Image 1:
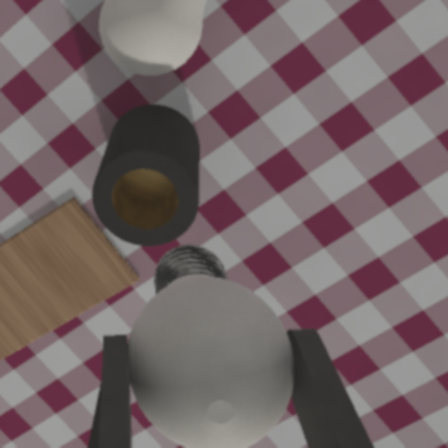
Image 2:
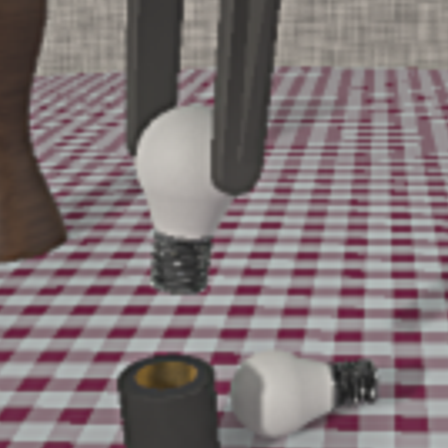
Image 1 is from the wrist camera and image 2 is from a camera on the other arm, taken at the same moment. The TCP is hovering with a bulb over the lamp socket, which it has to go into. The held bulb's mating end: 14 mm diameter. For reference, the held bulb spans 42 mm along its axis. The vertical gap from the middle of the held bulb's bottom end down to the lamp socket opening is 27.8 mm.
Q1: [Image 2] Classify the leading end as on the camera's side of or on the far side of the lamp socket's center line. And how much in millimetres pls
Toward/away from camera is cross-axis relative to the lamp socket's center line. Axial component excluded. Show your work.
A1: Image 2: leading end at (177, 285), lamp socket at (165, 374)
Image 1: leading end at (189, 276), lamp socket at (144, 199)
Let g be the gap along the axis, d the offset away from image 2's camera, and s the offset to the right in image 2
s ≈ 4.7 mm
In image 2 it looks 20.4 mm out along the axis: 0.89 g + 0.45 d = 20.4
In image 1 it looks 11.0 mm across the axis (right is positive): -0.89 d + 0.46 s = 11.0
Solving: g = 27.9 mm, d = -9.9 mm
So: Camera's side, 9.9 mm
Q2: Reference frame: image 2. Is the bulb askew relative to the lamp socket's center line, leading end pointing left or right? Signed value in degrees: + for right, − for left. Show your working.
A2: Leading end at (177, 285)
30 mm back along its center line: (193, 159)
If it were straight, that would be at (169, 158)
The difference has a component of 23.3 px right
At about 4.61 px/mm, that's 23.3 / 4.61 = 5.1 mm
Its rear end leans asin(5.1 / 30) = 10° that way, so its leading end points left
So: -10
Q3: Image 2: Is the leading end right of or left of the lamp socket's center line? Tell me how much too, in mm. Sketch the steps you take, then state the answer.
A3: Leading end at (177, 285), lamp socket at (165, 374)
Gap along the axis ≈ 27.8 mm
Pushed straight in, it lands at (186, 391)
Its miss has a component of 18.9 px right
Scale that way ≈ 4.05 px/mm
Offset = 18.9 / 4.05 = 4.7 mm
So: Right, 4.7 mm
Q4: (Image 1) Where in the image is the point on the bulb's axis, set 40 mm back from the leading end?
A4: (218, 403)
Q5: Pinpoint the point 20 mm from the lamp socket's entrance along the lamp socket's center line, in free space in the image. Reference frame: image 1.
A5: (137, 242)
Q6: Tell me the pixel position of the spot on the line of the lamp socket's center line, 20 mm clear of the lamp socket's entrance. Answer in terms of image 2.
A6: (159, 301)
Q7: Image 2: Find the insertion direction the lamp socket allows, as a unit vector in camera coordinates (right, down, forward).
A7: [0.00, 0.86, 0.52]
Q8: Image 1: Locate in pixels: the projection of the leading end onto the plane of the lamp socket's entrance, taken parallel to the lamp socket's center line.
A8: (191, 210)
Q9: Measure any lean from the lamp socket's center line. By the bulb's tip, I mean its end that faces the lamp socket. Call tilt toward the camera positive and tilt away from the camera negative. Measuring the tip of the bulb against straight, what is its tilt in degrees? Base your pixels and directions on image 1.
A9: -8°
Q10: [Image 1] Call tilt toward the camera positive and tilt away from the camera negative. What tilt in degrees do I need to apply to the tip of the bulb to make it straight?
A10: +8°
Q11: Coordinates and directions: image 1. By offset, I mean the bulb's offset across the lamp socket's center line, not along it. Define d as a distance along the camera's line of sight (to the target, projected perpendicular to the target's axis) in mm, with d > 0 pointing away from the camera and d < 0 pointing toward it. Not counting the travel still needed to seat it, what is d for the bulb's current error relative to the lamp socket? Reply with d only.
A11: 1.3
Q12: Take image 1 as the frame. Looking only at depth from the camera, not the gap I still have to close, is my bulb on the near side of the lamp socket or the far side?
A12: It's on the far side.
